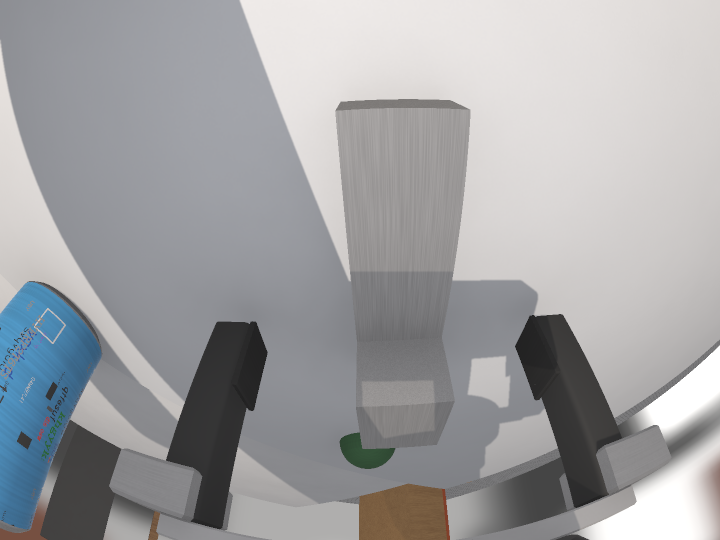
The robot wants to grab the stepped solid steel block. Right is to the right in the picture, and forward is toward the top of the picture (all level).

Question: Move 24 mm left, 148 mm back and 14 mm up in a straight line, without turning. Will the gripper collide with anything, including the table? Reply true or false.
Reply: false
